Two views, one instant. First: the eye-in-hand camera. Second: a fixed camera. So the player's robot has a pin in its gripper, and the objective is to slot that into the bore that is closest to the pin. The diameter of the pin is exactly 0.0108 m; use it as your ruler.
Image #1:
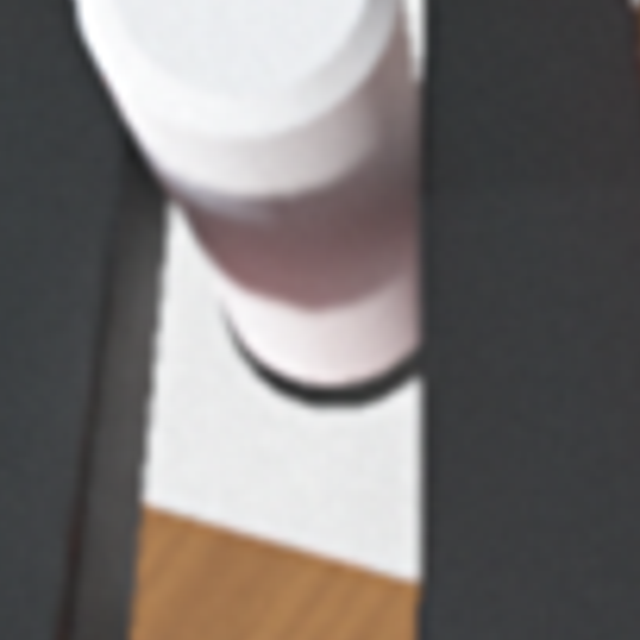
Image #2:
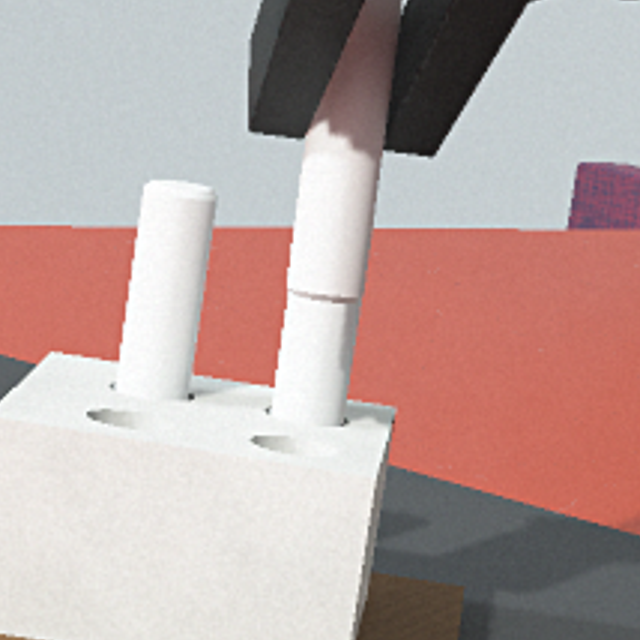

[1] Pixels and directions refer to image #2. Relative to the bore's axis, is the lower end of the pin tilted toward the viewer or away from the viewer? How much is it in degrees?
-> 4° toward
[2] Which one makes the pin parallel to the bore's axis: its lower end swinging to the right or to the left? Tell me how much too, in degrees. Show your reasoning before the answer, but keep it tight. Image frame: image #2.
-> Lower end at (324, 298)
30 mm back along its center line: (352, 85)
If it were straight, that would be at (356, 86)
The difference has a component of 4.5 px to the left
At about 7.24 px/mm, that's 4.5 / 7.24 = 0.6 mm
Its upper end leans asin(0.6 / 30) = 1° that way, so its lower end points to the right
Final answer: 1° left
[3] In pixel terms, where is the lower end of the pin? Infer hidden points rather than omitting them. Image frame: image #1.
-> (333, 268)
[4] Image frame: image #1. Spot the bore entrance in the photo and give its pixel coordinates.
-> (336, 290)
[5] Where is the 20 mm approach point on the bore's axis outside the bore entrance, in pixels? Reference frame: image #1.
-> (317, 250)
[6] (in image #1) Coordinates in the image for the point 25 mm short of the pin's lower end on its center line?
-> (301, 166)
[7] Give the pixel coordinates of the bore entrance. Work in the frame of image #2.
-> (294, 445)
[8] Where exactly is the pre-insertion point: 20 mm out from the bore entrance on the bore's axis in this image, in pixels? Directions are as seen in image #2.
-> (315, 307)
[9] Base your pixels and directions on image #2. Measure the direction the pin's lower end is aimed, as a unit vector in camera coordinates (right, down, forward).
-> [-0.14, 0.99, 0.09]
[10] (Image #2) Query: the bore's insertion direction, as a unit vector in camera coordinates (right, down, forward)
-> [-0.17, 0.97, 0.15]
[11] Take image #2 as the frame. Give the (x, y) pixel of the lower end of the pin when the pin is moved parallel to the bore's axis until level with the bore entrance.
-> (301, 448)
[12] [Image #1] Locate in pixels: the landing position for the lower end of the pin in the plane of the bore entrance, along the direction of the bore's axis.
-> (352, 309)
